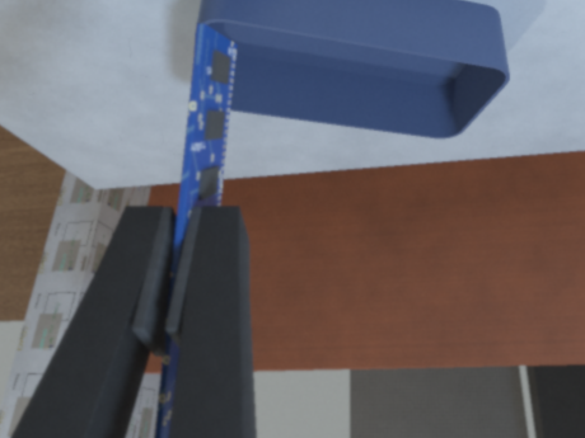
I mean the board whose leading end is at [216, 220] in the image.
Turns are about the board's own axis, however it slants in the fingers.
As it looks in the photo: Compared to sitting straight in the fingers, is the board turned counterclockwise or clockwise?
clockwise

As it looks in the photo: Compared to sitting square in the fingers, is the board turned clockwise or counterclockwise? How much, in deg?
6.0° clockwise
